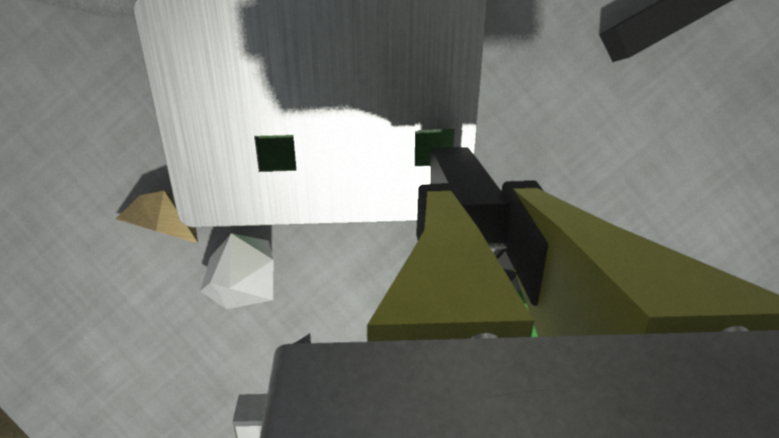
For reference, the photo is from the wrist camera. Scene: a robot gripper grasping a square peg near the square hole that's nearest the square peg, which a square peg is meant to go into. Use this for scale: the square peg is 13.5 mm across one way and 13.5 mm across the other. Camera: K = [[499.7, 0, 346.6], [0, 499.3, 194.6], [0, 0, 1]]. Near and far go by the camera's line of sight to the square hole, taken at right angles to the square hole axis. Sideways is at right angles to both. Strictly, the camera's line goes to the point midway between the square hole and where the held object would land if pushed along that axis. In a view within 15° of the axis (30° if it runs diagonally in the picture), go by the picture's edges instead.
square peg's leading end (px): (448, 164)
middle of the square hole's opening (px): (433, 148)
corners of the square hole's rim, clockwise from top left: (414, 130), (455, 128), (452, 165), (413, 167)
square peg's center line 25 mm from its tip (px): (462, 189)
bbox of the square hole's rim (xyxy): [413, 128, 455, 167]
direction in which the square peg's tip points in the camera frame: [0.01, -0.38, 0.93]
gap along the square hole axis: 9 mm
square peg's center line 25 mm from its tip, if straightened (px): (462, 195)
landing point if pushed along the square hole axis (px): (444, 155)

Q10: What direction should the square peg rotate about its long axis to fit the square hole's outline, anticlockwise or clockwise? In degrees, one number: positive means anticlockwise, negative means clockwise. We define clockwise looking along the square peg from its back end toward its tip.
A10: 0

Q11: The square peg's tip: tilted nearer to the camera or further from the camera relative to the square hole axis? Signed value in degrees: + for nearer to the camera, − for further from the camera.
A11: -4

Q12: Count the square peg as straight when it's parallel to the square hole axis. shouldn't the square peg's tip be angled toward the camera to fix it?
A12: yes

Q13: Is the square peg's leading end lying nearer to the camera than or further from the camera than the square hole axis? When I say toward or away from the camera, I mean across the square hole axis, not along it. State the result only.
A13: further
